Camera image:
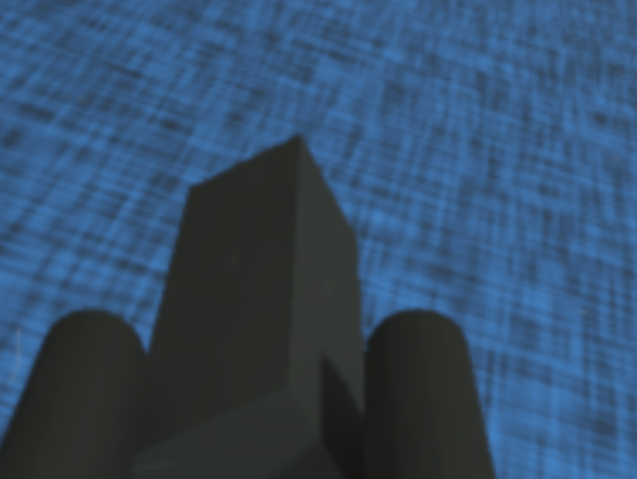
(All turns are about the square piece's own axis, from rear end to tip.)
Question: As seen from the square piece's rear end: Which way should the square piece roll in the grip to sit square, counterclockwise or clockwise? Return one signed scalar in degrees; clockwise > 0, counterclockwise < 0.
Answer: 27
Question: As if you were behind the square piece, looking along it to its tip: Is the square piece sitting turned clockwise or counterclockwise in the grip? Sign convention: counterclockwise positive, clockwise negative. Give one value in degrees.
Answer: 27
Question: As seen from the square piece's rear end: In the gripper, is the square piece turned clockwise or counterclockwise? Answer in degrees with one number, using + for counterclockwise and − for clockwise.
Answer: 27
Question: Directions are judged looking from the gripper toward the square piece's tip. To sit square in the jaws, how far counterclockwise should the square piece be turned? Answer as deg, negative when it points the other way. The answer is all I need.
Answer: -27
